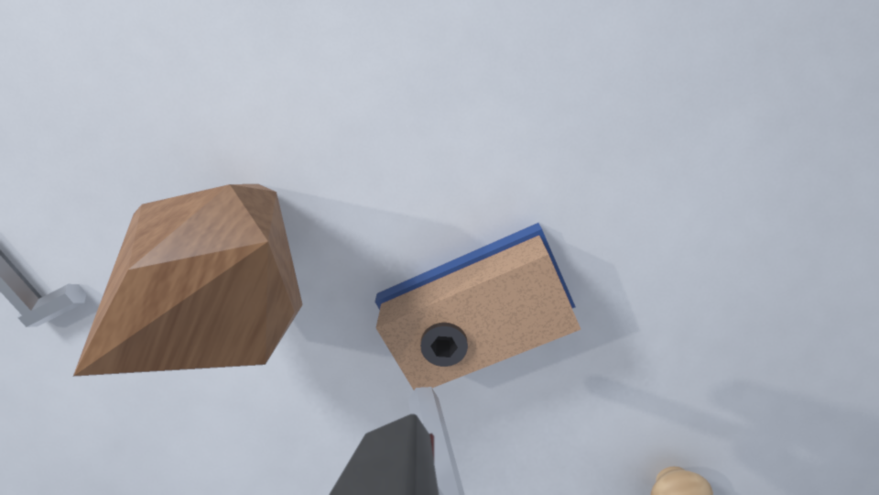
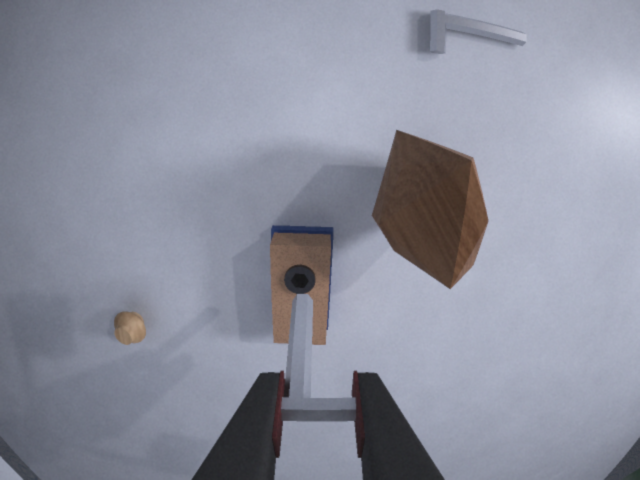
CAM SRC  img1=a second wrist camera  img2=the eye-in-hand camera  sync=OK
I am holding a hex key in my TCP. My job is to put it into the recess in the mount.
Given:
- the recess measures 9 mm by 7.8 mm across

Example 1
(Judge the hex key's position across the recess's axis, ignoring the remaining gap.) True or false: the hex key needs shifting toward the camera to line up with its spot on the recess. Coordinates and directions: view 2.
False

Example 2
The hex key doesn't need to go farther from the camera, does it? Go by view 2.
Yes, it does.

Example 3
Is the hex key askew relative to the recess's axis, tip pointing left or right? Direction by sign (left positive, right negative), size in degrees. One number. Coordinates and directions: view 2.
1

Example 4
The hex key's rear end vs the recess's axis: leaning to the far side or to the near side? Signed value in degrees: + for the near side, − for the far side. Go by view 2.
-10

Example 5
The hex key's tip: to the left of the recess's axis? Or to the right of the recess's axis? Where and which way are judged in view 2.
Right

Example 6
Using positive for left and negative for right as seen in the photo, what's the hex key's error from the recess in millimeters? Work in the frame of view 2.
-2.2 mm
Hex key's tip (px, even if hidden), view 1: (423, 398)
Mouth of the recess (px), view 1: (444, 346)
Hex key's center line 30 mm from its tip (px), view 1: (440, 474)
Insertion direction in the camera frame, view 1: [0.01, -0.38, 0.92]
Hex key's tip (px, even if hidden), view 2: (302, 299)
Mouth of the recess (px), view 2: (299, 280)
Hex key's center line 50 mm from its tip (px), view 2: (296, 406)
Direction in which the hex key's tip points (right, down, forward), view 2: [0.00, -0.53, 0.85]
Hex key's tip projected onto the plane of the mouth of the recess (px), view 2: (305, 271)
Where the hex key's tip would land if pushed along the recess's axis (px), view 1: (425, 346)

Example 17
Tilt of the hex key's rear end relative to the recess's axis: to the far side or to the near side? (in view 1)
Near side

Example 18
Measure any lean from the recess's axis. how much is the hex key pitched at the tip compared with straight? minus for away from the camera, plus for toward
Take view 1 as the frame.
-5°

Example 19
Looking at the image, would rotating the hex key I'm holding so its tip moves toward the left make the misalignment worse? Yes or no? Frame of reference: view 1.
Yes
